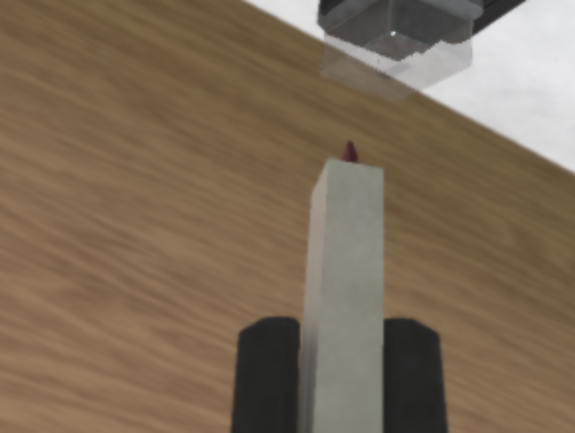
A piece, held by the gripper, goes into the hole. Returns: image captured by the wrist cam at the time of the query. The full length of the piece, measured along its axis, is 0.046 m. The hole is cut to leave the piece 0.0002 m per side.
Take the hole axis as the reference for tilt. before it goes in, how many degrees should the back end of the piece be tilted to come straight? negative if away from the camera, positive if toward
-15°

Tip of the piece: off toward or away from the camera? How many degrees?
Away, 15°

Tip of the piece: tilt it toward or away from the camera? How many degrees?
Toward, 15°

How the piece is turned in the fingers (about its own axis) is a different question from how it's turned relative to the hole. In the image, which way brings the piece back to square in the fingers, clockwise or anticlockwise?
anticlockwise

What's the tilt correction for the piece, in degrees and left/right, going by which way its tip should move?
3° right

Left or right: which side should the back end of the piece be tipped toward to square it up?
Left

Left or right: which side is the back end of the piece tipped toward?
Right

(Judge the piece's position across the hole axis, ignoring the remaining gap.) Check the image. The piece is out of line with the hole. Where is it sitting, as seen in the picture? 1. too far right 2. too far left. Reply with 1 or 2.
2

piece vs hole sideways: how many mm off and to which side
5.9 mm, left

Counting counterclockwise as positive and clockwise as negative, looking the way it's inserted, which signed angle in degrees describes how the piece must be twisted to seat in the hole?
-19°

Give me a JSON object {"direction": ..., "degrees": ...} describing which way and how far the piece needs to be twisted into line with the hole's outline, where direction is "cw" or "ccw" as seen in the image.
{"direction": "cw", "degrees": 19}

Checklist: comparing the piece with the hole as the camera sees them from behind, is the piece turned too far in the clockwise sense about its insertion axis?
No

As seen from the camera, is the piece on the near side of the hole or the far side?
far
